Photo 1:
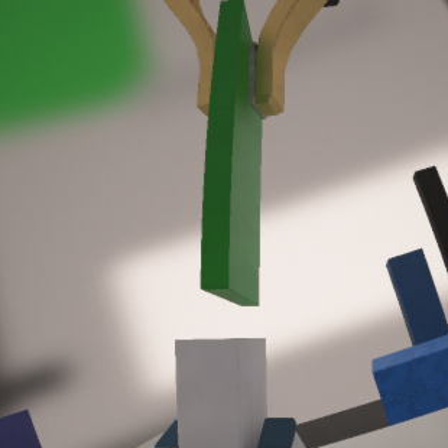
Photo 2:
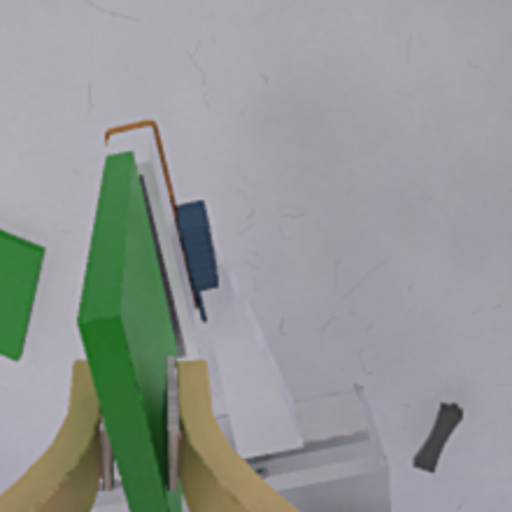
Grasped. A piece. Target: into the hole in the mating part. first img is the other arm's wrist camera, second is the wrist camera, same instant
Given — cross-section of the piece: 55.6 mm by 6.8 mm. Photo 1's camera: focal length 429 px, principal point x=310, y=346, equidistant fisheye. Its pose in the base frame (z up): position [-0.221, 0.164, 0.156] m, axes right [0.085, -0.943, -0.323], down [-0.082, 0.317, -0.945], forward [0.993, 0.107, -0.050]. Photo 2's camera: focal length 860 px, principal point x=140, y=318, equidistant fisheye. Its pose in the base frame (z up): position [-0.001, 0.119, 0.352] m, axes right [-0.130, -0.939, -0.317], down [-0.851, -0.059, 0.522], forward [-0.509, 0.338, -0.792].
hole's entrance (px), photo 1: x=231, y=338
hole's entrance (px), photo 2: x=153, y=272
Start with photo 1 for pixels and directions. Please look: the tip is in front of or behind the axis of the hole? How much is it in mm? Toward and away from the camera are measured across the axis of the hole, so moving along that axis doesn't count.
10.4 mm behind
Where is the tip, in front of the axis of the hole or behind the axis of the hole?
behind
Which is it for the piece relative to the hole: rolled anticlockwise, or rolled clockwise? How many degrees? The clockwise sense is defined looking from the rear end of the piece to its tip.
2° clockwise
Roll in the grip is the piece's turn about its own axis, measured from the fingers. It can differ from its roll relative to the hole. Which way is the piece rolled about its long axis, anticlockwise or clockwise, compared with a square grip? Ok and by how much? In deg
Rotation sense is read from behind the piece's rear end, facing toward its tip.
12° anticlockwise
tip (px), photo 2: x=142, y=255
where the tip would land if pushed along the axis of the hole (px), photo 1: x=236, y=338
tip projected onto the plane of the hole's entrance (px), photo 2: x=143, y=238
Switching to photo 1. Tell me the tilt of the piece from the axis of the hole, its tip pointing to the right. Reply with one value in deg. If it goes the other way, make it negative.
0
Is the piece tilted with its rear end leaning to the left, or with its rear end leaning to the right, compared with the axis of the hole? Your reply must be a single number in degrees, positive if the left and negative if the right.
0
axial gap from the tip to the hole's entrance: 11.4 mm
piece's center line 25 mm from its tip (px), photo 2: x=141, y=298
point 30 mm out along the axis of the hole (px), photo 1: x=232, y=228
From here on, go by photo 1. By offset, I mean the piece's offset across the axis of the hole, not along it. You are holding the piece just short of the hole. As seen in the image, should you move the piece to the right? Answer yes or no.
No
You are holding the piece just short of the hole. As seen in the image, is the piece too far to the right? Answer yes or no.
Yes
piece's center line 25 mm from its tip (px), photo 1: x=237, y=217
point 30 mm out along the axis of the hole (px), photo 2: x=153, y=324
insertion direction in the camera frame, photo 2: [0.02, -0.46, 0.89]
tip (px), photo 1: x=236, y=299
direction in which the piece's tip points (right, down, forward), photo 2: [0.02, -0.46, 0.89]
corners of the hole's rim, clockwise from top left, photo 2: x=116, y=180, x=142, y=174, x=187, y=356, x=163, y=361
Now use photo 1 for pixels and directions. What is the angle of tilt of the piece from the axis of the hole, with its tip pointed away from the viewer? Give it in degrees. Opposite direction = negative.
0
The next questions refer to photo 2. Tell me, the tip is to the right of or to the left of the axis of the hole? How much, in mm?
2.9 mm left
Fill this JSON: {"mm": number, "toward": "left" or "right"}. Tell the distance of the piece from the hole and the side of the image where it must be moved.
{"mm": 2.9, "toward": "right"}
